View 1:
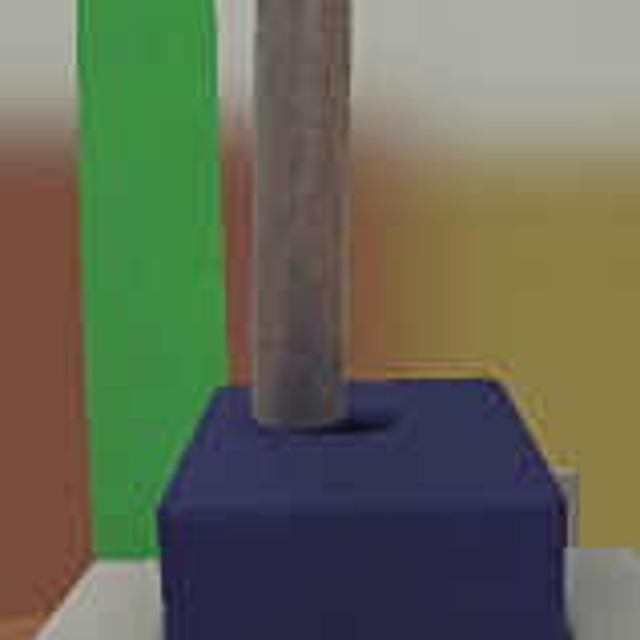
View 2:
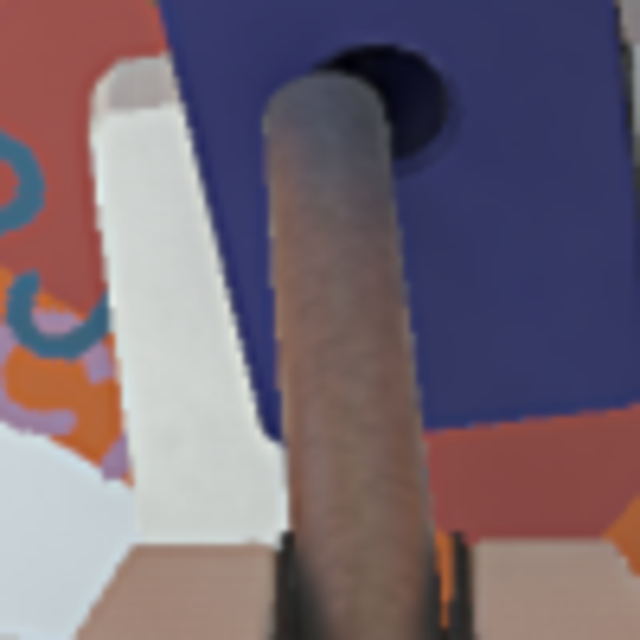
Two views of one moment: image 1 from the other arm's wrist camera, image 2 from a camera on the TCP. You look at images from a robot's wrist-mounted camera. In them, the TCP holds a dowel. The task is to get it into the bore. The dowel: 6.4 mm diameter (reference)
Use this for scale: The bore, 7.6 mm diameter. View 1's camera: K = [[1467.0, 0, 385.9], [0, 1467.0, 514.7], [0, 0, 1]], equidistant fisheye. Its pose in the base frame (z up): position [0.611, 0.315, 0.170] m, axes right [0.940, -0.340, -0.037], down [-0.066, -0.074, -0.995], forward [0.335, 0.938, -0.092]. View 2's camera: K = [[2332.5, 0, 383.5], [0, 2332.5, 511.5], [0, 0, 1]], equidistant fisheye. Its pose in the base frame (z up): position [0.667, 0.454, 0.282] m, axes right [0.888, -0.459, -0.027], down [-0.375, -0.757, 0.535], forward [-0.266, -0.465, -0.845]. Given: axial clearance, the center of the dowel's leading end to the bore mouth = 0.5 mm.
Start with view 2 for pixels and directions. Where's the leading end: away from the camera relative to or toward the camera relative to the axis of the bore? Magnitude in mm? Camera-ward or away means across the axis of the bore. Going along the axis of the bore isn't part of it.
0.3 mm away
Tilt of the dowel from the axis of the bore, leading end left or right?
Left
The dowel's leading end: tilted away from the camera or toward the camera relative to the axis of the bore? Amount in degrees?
6 deg toward
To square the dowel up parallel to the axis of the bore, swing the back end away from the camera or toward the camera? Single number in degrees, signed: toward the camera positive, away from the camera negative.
6
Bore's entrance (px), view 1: (339, 421)
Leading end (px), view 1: (297, 414)
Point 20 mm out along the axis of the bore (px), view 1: (330, 135)
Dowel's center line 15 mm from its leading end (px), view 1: (300, 204)
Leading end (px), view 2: (324, 121)
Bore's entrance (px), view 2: (379, 111)
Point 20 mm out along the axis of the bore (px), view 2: (382, 346)
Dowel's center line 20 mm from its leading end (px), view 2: (348, 391)
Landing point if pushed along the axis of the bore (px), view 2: (324, 115)
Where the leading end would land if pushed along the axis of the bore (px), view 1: (298, 421)
